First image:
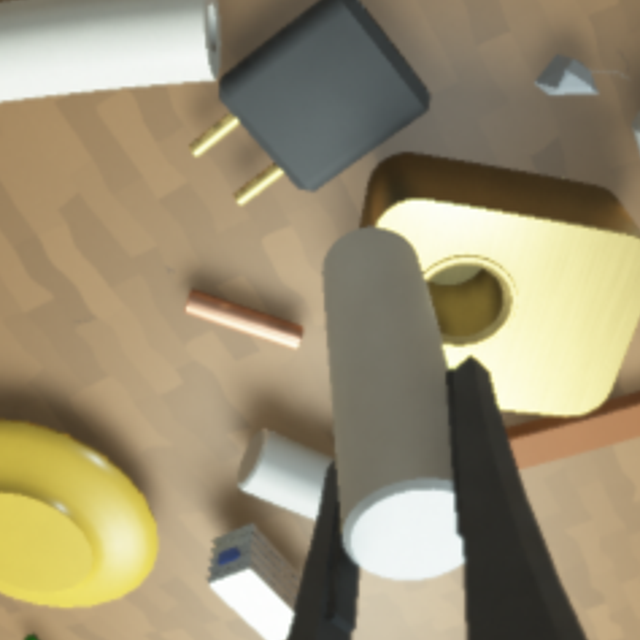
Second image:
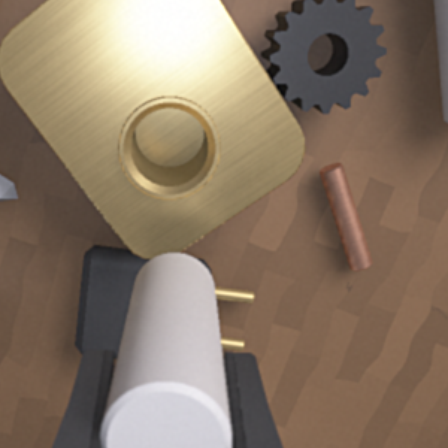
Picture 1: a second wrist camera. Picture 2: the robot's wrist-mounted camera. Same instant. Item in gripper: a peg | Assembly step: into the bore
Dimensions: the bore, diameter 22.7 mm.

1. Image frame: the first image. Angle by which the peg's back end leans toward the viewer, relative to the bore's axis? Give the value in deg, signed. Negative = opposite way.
-2

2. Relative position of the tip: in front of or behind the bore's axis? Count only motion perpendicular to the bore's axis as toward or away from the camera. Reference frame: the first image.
in front

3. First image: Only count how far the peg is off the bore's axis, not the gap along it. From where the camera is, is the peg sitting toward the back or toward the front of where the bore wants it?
front

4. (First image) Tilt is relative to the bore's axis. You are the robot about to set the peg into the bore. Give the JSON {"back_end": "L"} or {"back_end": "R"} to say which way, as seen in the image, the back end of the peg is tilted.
{"back_end": "R"}
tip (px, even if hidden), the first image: (371, 268)
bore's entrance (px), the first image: (463, 305)
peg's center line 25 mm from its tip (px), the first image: (381, 330)
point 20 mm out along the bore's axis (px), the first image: (474, 347)
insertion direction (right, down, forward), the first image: [-0.05, -0.56, 0.83]
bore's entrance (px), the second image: (169, 149)
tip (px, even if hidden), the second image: (174, 290)
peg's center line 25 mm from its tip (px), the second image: (172, 323)
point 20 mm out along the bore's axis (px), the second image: (169, 163)
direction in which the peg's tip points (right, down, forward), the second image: [0.05, -0.34, 0.94]
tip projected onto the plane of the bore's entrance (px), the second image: (174, 264)
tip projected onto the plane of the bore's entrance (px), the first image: (367, 226)
